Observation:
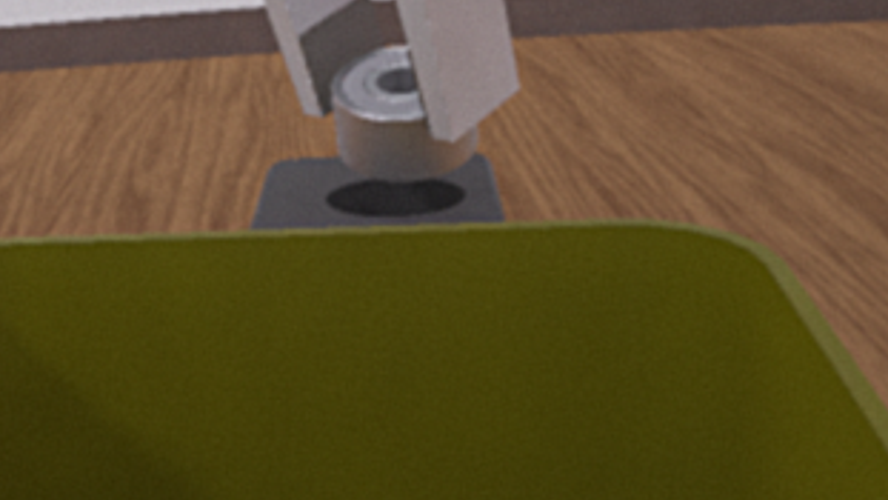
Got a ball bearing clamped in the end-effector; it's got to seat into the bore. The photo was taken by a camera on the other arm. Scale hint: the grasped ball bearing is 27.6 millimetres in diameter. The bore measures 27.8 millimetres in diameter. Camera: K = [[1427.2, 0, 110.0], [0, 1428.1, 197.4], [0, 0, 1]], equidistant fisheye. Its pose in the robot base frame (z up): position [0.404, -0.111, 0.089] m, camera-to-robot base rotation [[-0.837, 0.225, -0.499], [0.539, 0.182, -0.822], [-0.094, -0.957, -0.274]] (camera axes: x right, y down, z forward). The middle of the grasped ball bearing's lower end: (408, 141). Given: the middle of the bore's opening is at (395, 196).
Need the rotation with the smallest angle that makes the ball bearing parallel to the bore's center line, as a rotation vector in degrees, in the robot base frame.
[12, -14, 0]
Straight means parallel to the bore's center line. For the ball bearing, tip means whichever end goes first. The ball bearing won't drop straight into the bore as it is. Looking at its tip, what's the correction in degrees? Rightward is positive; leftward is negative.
-2°
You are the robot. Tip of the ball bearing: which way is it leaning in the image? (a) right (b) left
a
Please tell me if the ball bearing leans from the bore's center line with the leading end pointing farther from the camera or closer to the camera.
farther
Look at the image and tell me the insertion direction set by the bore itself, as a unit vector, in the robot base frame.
[0.00, 0.00, -1.00]
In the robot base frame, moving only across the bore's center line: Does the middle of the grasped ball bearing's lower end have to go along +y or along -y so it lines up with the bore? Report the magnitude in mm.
-y, 0.6 mm
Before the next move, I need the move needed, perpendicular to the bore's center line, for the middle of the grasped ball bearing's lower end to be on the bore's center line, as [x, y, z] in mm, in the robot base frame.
[3.3, -0.6, 0.0]
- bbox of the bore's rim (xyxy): [325, 176, 465, 217]
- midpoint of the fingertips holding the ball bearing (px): (409, 101)
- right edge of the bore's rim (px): (465, 193)
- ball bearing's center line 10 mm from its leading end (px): (404, 97)
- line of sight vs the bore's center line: 73 degrees
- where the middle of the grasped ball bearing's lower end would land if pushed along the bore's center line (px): (410, 192)
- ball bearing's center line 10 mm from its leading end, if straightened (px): (405, 91)
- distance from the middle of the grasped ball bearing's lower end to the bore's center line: 3.4 mm
